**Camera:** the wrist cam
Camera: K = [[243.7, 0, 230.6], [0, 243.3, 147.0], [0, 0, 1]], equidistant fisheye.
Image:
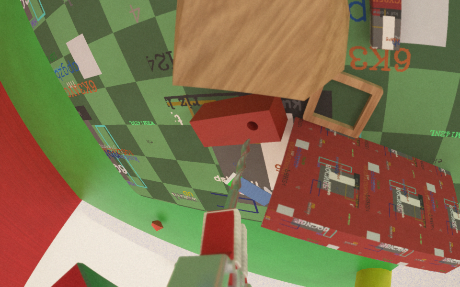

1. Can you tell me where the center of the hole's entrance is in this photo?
(252, 125)

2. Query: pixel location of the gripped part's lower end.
(248, 141)

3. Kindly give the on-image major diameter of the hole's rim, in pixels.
12 px

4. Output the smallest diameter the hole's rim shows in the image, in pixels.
8 px

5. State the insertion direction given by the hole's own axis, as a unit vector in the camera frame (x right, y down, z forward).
[0.36, -0.67, 0.65]

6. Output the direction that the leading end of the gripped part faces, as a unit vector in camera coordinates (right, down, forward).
[0.22, -0.67, 0.71]

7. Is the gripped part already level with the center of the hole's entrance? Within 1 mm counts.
No

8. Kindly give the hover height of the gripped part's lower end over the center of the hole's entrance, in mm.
12 mm

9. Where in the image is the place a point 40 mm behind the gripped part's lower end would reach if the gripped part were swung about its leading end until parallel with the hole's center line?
(224, 189)

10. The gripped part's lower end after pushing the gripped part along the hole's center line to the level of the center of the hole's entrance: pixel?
(253, 130)

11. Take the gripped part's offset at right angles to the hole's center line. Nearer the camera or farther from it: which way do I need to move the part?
Nearer the camera.

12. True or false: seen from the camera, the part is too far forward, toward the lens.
False

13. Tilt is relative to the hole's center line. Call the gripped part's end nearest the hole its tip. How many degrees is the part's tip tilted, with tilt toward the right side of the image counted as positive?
-7°

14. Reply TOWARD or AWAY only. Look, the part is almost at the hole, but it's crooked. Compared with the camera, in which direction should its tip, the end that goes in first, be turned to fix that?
TOWARD

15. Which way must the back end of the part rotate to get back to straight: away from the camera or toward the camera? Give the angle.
Away from the camera, 5°
